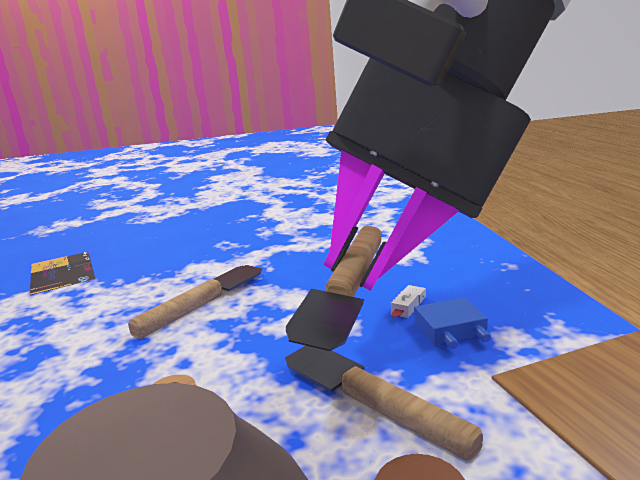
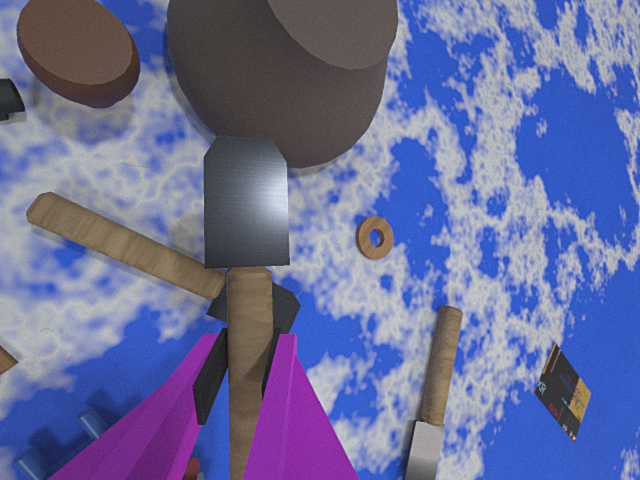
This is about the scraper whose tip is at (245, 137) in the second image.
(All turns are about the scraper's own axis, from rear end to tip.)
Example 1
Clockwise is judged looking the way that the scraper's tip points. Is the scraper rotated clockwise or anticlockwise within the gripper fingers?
clockwise

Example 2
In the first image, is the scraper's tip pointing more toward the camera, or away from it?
toward

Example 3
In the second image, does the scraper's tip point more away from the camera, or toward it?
away
